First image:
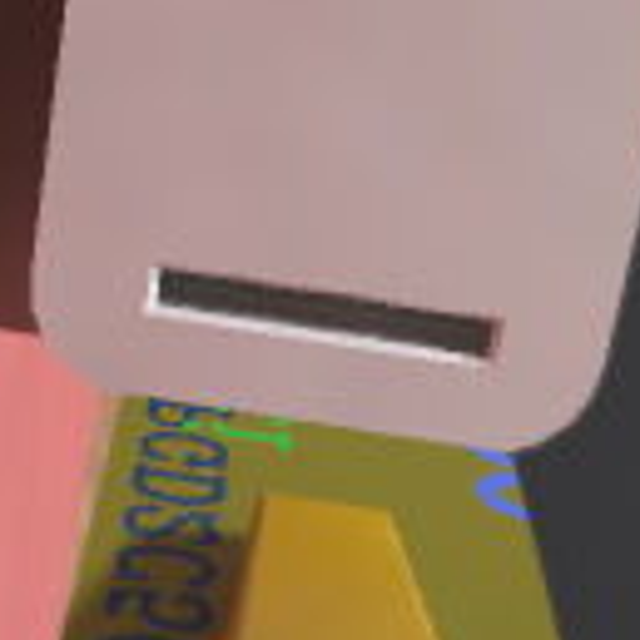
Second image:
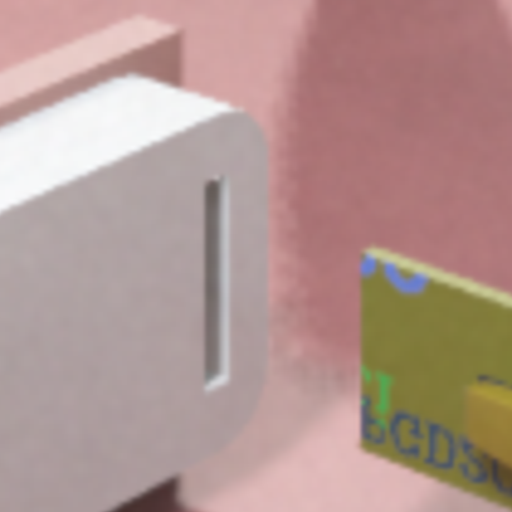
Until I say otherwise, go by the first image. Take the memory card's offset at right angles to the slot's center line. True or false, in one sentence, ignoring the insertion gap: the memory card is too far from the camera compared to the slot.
False, it is not too far from the camera.
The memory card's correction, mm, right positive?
0.7 mm
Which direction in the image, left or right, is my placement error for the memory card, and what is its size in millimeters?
Left, 0.7 mm
